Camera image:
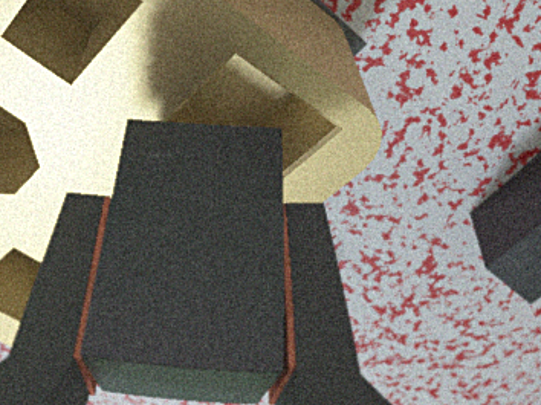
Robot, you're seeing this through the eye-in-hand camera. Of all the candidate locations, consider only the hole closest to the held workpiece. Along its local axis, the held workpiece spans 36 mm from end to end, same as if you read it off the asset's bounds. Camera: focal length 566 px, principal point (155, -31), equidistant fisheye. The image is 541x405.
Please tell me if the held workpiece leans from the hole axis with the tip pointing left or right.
right
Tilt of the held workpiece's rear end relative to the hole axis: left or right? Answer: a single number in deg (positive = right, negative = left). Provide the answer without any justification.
-3
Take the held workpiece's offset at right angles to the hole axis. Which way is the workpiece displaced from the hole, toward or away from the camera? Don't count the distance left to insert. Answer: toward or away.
toward
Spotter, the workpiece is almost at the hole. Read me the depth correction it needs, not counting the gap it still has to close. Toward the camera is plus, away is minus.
-3 mm
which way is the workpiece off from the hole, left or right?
left
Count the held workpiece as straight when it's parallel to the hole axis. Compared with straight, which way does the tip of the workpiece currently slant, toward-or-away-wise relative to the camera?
Toward the camera
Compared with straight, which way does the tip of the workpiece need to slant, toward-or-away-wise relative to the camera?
Away from the camera
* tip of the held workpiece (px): (202, 166)
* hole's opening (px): (241, 137)
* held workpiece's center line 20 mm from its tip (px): (191, 280)
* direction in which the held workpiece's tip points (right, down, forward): [0.12, -0.59, 0.80]
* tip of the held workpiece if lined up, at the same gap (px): (243, 176)
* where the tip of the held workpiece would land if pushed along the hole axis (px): (203, 127)
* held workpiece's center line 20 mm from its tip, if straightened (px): (197, 264)
